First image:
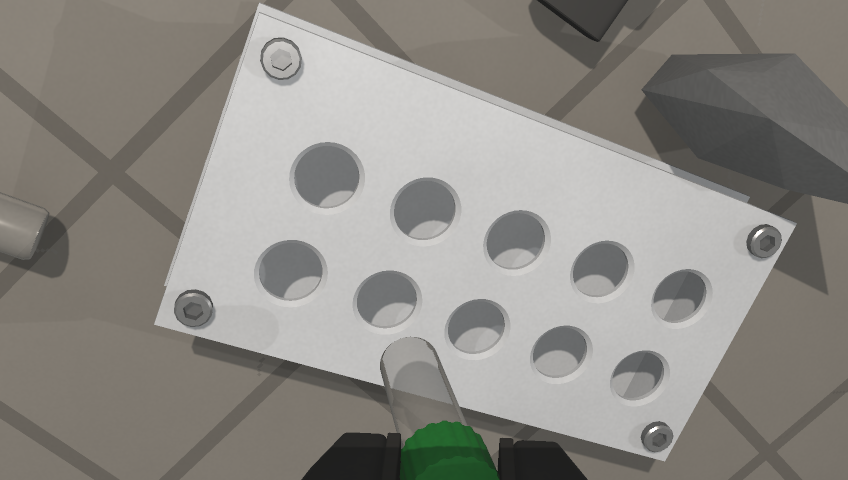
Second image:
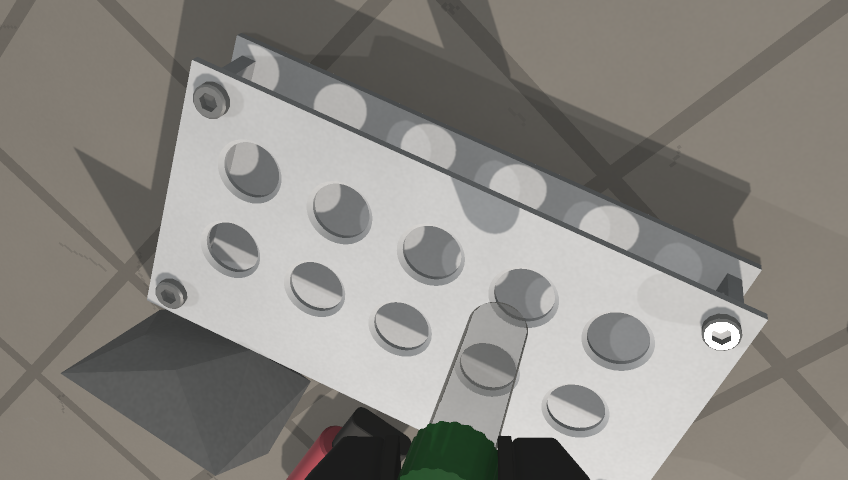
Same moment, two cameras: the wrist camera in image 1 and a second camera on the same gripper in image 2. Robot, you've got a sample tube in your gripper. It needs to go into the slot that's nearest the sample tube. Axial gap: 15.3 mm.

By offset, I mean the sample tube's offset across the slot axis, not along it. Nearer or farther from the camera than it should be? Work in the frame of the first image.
farther
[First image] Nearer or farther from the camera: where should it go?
nearer
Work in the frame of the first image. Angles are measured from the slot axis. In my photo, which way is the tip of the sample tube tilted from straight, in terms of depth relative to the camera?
Away from the camera
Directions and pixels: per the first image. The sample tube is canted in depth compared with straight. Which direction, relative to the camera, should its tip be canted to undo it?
Toward the camera
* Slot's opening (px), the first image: [387, 303]
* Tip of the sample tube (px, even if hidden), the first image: [408, 361]
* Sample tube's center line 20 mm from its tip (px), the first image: [428, 421]
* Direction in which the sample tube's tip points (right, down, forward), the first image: [-0.17, -0.31, 0.93]
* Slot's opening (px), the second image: [523, 297]
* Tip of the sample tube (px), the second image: [499, 324]
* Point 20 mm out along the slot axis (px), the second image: [501, 361]
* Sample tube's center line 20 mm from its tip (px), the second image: [473, 403]
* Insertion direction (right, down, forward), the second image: [0.28, -0.46, 0.84]
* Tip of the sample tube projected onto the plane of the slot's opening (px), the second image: [516, 278]
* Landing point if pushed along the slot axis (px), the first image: [395, 321]
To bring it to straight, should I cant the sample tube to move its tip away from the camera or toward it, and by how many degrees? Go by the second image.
Tip away from the camera, 2°
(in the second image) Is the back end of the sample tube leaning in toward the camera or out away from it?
away
